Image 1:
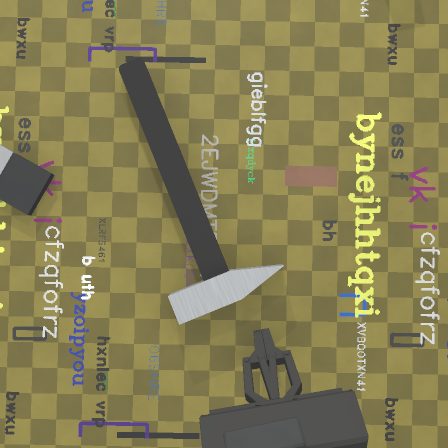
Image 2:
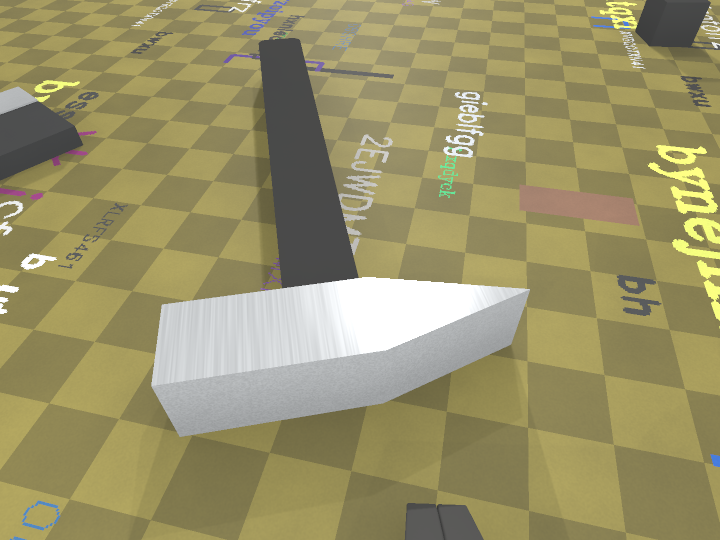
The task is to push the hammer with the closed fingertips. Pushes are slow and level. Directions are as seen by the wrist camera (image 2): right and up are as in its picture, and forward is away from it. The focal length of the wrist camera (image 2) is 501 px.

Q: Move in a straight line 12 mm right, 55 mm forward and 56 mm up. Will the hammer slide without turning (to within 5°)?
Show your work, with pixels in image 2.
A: The push goes from (436, 526) to (445, 306).
In image 2, it goes mostly up.
The center of mass is at (314, 314). Projected to the push's height, it's at (316, 331).
The push's line passes right of the center of mass.
Pushing up, right of the center of mass, turns it counterclockwise.
Answer: No
